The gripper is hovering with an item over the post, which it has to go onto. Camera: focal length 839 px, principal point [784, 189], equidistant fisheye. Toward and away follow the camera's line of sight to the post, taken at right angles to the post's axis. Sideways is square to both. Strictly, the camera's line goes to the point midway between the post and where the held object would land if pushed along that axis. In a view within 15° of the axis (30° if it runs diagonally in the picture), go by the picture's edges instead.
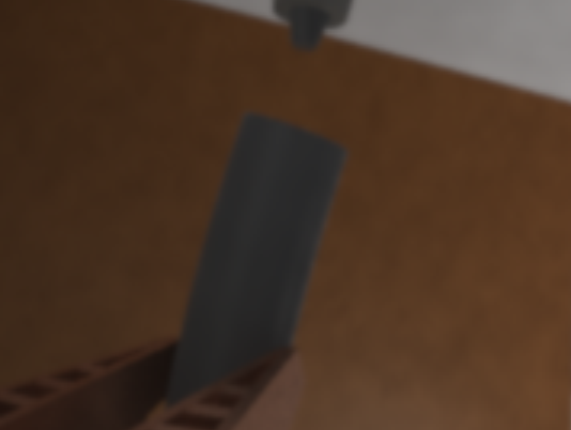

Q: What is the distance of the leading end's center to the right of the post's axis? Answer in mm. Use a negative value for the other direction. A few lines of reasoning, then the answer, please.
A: Leading end at [296, 131], post at [304, 46]
Gap along the axis ≈ 12.8 mm
Pushed straight on, it lands at [307, 53]
Its miss has a component of 5.0 px right
Scale that way ≈ 6.08 px/mm
Offset = 5.0 / 6.08 = 0.8 mm
Answer: +0.8
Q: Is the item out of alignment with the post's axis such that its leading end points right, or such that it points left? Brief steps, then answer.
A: Leading end at [296, 131]
30 mm back along its center line: [241, 319]
If it were straight, that would be at [279, 328]
The difference has a component of 39.2 px left
At about 6.27 px/mm, that's 39.2 / 6.27 = 6.3 mm
Its tail end leans asin(6.3 / 30) = 12° that way, so its leading end points right
Answer: Right
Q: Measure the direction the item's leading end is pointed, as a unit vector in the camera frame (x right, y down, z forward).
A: [0.25, -0.95, 0.19]
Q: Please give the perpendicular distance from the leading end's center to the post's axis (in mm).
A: 3.2 mm
